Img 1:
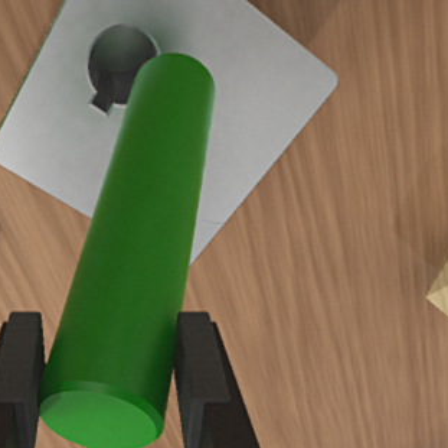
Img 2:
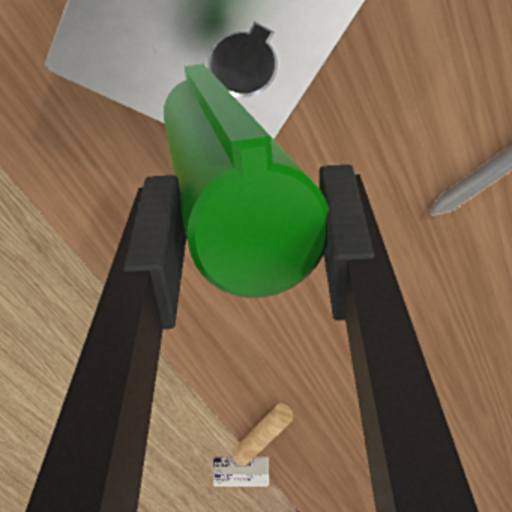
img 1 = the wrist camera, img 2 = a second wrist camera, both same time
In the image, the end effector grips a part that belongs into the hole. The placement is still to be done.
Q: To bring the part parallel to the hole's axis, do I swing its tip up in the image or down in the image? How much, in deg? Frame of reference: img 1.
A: 17° down
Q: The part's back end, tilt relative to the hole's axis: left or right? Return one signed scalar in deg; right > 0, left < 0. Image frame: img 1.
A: -11
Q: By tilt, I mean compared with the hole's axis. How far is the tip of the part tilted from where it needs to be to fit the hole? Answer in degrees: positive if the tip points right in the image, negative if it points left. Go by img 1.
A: +11°
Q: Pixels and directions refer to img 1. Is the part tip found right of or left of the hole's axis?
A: right
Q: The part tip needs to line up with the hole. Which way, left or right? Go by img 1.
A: left
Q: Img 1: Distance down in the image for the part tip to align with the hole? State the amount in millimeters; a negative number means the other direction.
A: +0.6
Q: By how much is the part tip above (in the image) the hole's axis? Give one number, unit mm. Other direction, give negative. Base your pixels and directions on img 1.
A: +0.6
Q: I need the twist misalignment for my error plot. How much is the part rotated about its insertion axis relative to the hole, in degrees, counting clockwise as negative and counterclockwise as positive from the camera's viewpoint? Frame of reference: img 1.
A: 33°
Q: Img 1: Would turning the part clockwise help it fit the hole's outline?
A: Yes.
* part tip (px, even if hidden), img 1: [174, 92]
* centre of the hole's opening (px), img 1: [123, 67]
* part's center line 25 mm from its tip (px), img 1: [162, 143]
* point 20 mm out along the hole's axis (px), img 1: [125, 82]
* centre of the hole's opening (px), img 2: [242, 65]
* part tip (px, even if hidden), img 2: [199, 113]
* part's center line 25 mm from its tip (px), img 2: [207, 128]
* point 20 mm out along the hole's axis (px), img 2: [242, 89]
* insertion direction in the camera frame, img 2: [0.00, -0.60, 0.80]
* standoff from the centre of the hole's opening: 34.4 mm
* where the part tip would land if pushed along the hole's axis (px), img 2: [205, 69]
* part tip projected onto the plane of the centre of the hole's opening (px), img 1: [165, 65]
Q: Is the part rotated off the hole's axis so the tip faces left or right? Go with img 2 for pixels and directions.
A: left
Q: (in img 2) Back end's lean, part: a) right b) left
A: a
